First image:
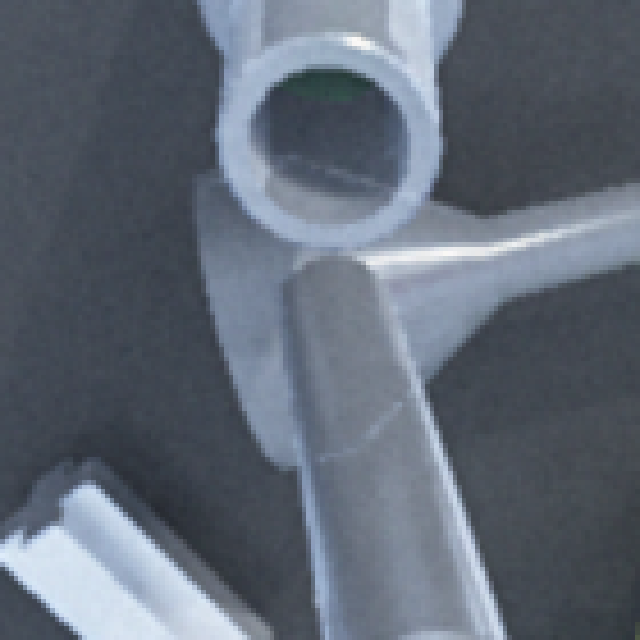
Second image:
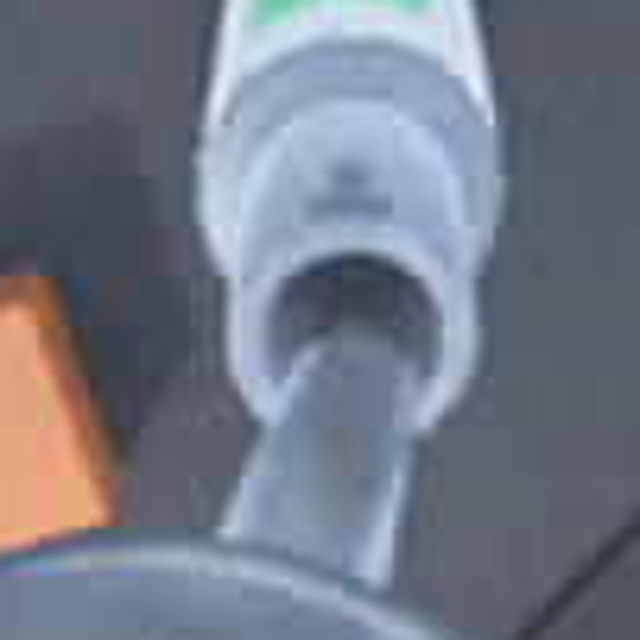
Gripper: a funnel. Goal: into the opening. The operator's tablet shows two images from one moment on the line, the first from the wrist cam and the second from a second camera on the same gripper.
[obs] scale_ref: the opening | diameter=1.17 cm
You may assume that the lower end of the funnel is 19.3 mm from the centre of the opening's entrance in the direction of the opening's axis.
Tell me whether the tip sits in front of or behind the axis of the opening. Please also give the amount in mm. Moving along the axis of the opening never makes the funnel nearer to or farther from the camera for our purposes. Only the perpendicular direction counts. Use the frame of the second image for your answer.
in front, 2.9 mm
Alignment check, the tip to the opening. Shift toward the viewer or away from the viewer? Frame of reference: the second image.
away
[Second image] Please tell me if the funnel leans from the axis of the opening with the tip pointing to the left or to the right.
right
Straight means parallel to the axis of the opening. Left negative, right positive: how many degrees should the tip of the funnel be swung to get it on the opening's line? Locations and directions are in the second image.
-6.2°
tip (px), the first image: (334, 309)
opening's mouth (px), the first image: (329, 148)
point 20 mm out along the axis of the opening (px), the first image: (329, 272)
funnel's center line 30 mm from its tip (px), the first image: (393, 556)
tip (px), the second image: (353, 395)
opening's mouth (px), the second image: (352, 339)
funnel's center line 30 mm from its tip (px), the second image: (288, 600)
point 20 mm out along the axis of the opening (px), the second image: (353, 447)
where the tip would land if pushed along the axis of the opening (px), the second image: (352, 296)
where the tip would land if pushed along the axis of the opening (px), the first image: (334, 187)
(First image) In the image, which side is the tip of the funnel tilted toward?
Left
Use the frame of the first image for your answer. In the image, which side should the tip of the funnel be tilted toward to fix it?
Right
